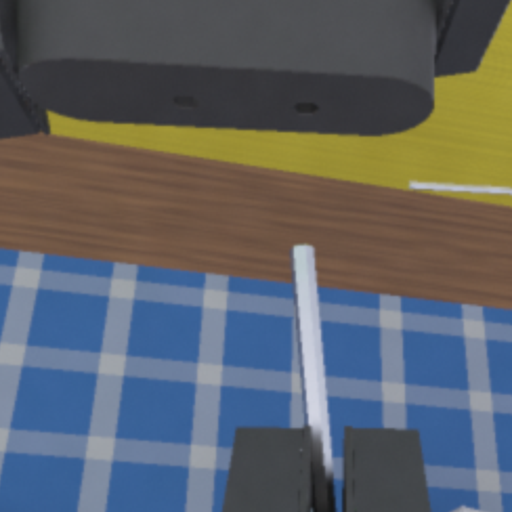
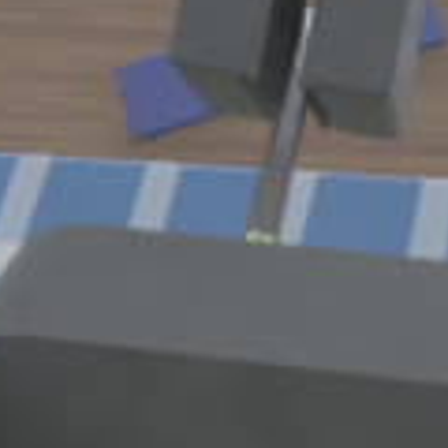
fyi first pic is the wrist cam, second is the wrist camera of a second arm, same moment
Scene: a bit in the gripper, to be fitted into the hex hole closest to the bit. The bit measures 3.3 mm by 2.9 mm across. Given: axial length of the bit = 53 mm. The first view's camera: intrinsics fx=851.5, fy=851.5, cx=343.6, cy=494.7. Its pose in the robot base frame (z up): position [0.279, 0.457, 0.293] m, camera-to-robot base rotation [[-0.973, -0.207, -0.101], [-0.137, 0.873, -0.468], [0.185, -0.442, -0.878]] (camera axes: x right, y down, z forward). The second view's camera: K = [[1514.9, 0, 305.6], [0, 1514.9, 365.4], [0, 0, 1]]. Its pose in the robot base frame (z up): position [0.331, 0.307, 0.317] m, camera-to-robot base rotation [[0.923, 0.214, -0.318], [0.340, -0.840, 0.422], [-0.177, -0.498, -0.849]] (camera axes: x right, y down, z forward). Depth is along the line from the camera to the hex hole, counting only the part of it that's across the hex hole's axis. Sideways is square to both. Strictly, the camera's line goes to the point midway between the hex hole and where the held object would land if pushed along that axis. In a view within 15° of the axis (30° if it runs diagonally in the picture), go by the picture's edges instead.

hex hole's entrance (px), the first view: (305, 109)
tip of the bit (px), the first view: (301, 247)
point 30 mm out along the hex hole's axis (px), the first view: (303, 330)
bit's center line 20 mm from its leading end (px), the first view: (313, 392)
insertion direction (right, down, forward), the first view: [0.01, -1.00, 0.02]
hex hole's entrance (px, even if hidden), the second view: (205, 336)
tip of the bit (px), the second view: (258, 248)
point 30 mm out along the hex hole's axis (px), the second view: (281, 165)
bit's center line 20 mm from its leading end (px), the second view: (282, 147)
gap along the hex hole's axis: 1.81 cm
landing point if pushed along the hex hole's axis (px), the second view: (210, 359)
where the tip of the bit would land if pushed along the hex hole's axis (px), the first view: (302, 116)
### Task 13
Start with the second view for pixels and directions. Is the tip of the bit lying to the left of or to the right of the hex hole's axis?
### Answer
right
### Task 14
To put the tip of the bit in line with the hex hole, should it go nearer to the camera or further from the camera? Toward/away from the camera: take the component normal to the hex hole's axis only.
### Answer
nearer
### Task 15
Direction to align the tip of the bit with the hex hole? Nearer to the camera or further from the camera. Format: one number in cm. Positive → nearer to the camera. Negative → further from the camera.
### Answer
0.20
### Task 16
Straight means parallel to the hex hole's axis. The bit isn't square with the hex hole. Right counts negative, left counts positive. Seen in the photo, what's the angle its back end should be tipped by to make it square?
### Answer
-5°
